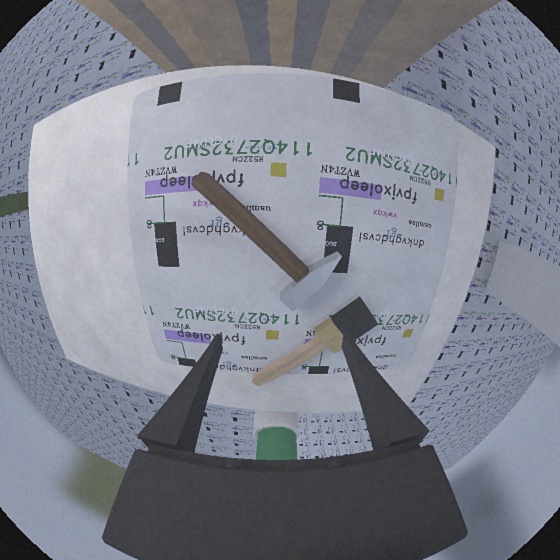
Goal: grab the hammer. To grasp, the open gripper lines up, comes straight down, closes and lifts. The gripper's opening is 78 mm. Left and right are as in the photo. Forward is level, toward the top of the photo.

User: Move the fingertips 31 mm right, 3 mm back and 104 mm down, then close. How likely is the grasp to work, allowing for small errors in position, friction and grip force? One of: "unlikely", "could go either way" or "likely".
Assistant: could go either way

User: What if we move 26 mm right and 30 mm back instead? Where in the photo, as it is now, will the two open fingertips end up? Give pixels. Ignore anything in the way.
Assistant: (263, 374) and (369, 368)

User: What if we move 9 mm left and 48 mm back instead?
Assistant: (219, 388) and (320, 388)

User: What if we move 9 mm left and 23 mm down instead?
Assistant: (216, 322) and (323, 321)

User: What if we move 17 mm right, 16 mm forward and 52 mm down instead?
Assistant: (254, 286) and (349, 284)

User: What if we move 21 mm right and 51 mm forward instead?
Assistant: (248, 265) and (386, 264)

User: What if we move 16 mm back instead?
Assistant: (224, 359) and (339, 357)

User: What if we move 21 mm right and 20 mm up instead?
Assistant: (250, 363) and (383, 356)

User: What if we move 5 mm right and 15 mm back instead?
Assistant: (232, 358) and (346, 356)
